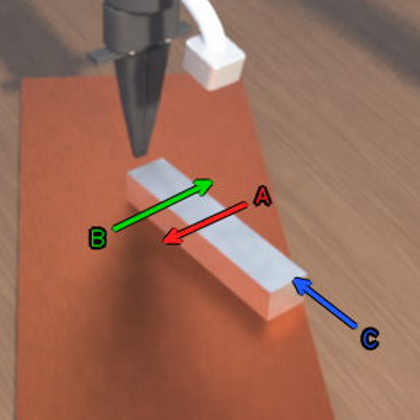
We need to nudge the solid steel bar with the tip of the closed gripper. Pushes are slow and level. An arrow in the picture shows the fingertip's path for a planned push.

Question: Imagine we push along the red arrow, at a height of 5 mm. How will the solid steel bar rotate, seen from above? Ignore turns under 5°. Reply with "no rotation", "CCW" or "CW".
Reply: CCW

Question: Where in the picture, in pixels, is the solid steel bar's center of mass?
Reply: [211, 234]
